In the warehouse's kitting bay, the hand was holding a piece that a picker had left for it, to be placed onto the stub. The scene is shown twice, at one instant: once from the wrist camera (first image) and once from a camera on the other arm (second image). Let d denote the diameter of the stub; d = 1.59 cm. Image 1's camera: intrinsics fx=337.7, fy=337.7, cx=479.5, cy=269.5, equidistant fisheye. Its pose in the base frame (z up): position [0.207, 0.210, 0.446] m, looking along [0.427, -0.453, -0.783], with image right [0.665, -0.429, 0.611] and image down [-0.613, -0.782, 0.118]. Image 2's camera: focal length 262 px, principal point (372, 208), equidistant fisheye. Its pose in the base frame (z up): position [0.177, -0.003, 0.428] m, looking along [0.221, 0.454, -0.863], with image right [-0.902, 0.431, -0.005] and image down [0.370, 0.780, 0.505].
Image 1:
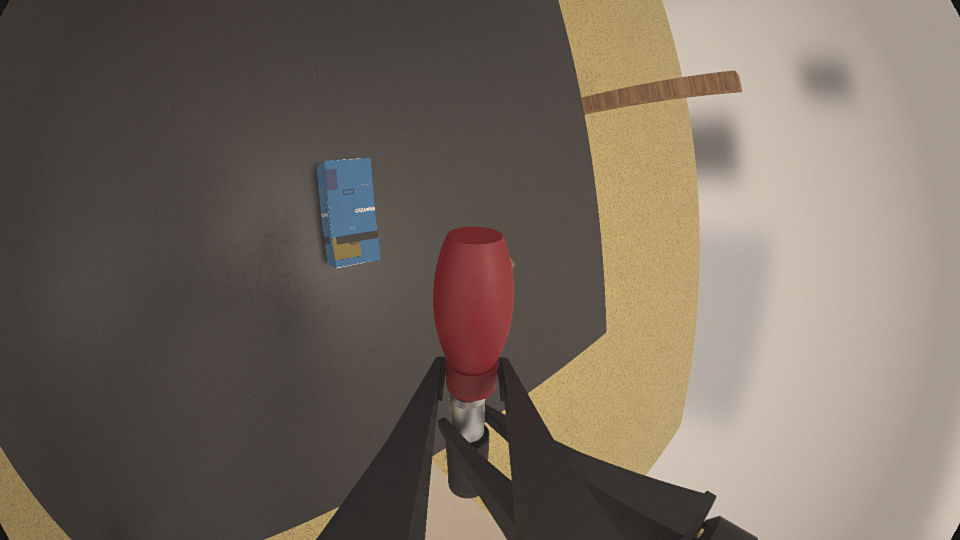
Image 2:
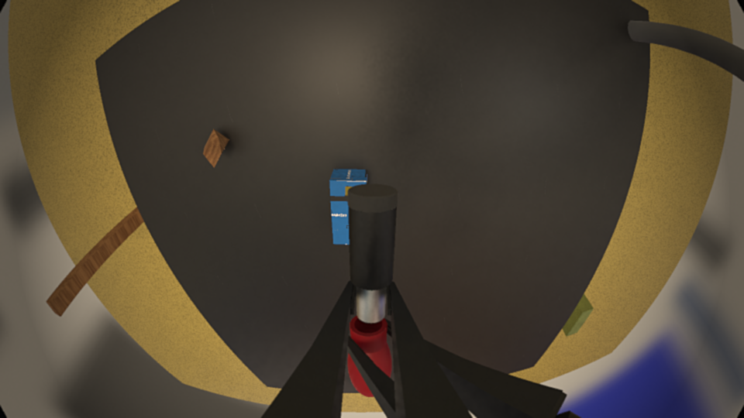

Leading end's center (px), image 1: (471, 383)
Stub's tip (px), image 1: (467, 393)
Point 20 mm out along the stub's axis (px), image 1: (467, 356)
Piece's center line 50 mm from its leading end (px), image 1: (473, 278)
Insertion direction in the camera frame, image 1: [-0.02, 0.93, 0.36]
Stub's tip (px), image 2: (370, 315)
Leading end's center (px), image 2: (368, 323)
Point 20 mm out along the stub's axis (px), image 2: (370, 338)
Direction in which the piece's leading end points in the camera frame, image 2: [-0.02, -0.96, -0.29]
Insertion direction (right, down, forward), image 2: [0.01, -0.94, -0.34]
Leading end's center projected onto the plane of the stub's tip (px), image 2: (368, 316)
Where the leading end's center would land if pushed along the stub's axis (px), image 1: (471, 393)

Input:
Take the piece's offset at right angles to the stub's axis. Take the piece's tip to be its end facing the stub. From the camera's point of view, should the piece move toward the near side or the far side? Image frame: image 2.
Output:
Toward the far side.

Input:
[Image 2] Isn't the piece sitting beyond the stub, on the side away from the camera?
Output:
No

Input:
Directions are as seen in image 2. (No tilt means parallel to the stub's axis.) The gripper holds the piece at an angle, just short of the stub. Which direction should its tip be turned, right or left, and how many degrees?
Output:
Right, 2 degrees

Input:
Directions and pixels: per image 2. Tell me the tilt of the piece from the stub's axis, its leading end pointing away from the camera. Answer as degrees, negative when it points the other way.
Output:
3

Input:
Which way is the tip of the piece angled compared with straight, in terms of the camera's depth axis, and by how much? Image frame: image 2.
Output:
Away from the camera, 3°

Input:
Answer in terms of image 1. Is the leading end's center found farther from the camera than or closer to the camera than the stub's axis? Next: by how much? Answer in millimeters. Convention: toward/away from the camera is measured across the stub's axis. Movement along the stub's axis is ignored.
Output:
0 mm
